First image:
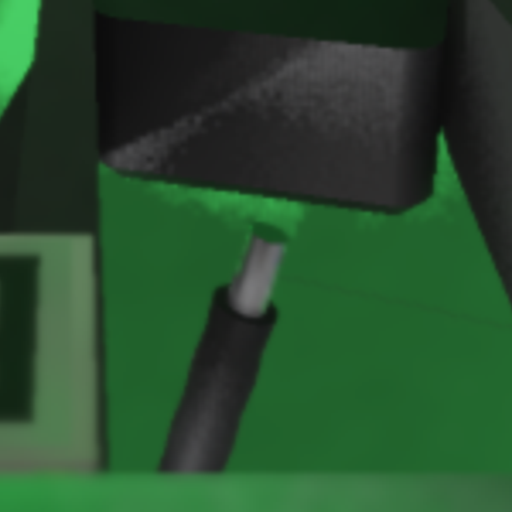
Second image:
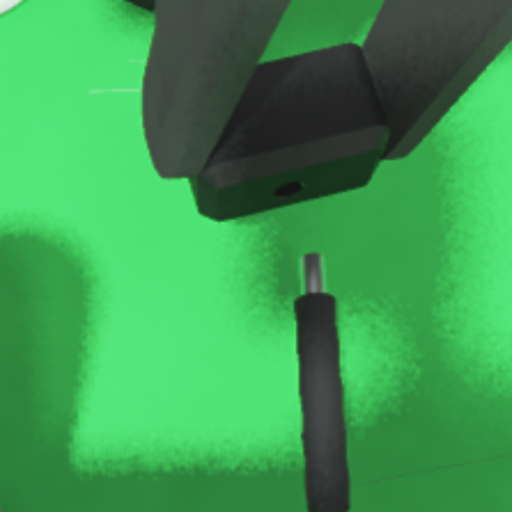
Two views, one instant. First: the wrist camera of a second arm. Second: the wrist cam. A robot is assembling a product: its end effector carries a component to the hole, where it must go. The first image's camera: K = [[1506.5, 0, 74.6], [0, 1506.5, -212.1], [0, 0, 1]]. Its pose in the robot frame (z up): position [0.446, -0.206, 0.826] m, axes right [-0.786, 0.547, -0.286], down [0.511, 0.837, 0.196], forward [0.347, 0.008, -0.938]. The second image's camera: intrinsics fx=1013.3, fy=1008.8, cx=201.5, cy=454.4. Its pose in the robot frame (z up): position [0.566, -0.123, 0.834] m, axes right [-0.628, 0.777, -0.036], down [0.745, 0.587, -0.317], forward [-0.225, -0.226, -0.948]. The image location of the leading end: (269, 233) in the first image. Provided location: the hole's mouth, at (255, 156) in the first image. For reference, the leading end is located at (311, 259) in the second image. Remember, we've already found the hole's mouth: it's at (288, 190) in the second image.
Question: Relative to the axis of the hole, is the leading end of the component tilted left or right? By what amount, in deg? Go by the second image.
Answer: 12 degrees right
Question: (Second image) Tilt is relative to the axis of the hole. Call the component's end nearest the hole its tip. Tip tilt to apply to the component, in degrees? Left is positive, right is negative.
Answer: +12°
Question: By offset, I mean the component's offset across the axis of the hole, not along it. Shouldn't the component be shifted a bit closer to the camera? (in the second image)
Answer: Yes
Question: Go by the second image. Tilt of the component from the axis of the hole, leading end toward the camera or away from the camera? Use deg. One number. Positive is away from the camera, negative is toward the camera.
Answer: 12
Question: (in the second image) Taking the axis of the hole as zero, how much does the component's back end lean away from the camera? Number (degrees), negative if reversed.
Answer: -12
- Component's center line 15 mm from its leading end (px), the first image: (222, 374)
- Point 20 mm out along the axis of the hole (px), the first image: (249, 350)
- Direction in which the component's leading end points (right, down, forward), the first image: [0.26, -0.94, -0.22]
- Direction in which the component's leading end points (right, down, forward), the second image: [-0.02, -0.93, 0.37]
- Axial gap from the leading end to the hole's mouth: 10 mm
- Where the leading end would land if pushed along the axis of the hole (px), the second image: (292, 200)
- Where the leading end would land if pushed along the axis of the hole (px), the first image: (272, 136)
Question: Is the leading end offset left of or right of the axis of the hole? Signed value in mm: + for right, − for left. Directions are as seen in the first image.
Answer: 1
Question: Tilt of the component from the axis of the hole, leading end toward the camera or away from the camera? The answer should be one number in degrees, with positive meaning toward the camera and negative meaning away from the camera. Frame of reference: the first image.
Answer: -7
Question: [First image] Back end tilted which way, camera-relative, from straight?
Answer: Toward the camera.
